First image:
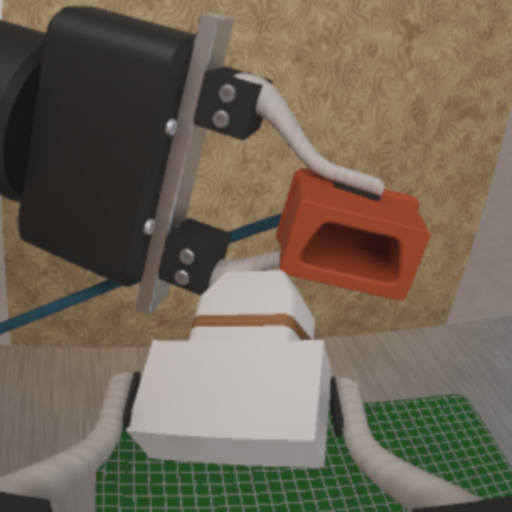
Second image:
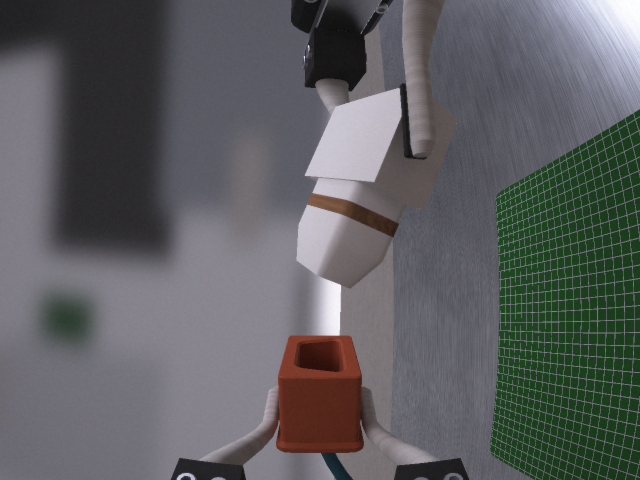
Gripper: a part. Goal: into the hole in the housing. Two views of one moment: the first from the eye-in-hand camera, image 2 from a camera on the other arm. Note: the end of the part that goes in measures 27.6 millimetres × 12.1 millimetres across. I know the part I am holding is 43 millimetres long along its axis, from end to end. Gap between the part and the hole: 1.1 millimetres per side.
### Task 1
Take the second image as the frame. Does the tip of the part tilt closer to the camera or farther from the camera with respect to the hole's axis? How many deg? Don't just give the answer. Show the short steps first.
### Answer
If it were straight, the part would be seen about 82° from end-on
It's seen about 84° from end-on
Its back end leans 84 - 82 = 2° farther from the camera, so its tip points closer to the camera
=> closer, 2 degrees

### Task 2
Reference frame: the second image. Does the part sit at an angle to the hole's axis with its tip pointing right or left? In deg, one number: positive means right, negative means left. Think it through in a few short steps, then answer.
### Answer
Tip at [320, 272]
30 mm back along its center line: [369, 157]
If it were straight, that would be at [320, 146]
The difference has a component of 49.6 px right
At about 4.18 px/mm, that's 49.6 / 4.18 = 11.9 mm
Its back end leans asin(11.9 / 30) = 23° that way, so its tip points left
=> -23

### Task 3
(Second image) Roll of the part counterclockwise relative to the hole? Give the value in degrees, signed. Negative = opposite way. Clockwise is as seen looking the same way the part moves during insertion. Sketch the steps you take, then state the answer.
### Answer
Across its tip, its midline runs from [305, 267] to [333, 277]
Matched to the hole, that would run from [304, 265] to [335, 279]
So it's rolled about 25° counterclockwise
=> 25

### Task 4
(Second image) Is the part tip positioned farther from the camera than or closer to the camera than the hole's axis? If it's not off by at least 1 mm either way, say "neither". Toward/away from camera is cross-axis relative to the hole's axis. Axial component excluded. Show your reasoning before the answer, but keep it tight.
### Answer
The second image: tip at [320, 272], hole at [319, 353]
The first image: tip at [256, 282], hole at [355, 253]
Let g be the gap along the axis, d the offset away from the second image's camera, and s the offset to the right in the second image
s ≈ 0.0 mm
In the second image it looks 19.0 mm out along the axis: 0.94 g + 0.35 d = 19.0
In the first image it looks -24.0 mm across the axis (right is positive): 0.87 d - 0.49 s = -24.0
Solving: g = 30.5 mm, d = -27.6 mm
=> closer

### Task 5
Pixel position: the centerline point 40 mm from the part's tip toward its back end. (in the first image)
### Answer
[227, 437]

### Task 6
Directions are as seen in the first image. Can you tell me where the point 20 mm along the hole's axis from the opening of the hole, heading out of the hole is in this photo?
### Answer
[362, 287]

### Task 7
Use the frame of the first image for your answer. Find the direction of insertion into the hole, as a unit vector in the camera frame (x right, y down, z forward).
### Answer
[0.08, -0.24, 0.97]

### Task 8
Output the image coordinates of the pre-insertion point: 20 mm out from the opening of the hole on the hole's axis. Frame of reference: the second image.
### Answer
[319, 293]

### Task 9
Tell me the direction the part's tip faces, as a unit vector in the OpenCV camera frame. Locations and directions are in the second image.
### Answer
[-0.40, 0.92, 0.02]

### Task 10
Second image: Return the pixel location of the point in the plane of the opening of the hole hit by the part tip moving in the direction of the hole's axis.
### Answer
[320, 389]

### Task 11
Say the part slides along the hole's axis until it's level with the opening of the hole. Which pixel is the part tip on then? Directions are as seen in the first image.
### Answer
[261, 230]

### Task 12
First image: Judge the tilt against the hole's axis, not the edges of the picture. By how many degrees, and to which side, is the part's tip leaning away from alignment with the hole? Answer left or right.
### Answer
7 degrees, right

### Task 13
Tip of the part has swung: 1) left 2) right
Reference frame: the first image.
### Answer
2
